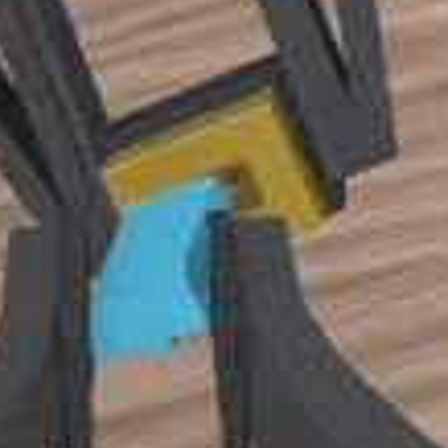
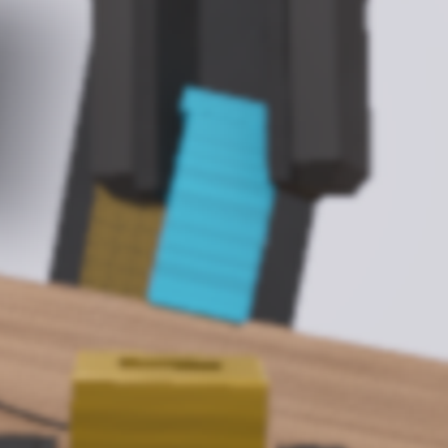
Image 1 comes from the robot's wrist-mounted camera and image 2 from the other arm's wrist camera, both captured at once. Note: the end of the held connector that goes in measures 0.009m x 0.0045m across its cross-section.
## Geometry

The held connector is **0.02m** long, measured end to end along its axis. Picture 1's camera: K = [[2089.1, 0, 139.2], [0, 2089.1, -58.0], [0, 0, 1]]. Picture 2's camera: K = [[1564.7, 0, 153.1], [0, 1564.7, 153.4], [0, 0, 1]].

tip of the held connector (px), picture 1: [181, 209]
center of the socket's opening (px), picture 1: [210, 199]
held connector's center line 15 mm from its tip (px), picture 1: [150, 291]
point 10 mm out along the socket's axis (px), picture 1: [201, 224]
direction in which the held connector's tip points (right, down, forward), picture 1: [0.19, -0.34, 0.92]
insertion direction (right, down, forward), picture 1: [0.11, -0.09, 0.99]
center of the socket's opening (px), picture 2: [170, 364]
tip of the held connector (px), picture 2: [195, 315]
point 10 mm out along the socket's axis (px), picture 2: [174, 254]
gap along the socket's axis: 4.7 mm
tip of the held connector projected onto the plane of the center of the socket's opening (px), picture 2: [193, 367]
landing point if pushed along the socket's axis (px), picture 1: [185, 198]

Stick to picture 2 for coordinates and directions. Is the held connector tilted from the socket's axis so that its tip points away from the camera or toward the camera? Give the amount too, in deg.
toward, 11.8°

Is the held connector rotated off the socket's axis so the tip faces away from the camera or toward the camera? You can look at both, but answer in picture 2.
toward

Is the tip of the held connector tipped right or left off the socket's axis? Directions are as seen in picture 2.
left

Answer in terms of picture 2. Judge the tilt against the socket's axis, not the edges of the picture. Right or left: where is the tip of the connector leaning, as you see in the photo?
left

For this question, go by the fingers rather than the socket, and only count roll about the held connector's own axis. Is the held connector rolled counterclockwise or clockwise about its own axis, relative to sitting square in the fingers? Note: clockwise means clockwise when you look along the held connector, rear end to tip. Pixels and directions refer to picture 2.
counterclockwise

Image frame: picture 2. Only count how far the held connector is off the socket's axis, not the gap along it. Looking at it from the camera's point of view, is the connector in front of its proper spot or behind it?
front

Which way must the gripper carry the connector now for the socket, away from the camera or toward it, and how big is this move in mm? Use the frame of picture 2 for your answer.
Away from the camera, 1.0 mm.

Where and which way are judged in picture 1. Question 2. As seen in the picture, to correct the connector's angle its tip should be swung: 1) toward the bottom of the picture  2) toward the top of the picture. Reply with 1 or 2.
1

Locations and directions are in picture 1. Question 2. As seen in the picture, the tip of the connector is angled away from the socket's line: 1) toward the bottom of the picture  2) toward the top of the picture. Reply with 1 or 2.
2
